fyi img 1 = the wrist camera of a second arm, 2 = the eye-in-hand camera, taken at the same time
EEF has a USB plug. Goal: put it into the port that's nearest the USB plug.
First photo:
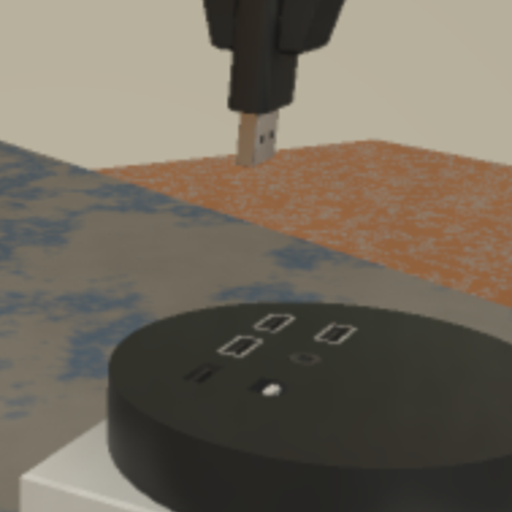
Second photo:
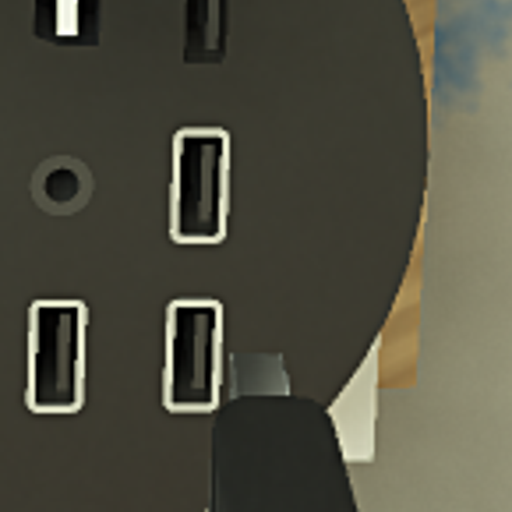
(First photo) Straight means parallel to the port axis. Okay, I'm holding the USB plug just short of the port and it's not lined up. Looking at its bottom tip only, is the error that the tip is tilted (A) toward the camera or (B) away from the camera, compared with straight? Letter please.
B
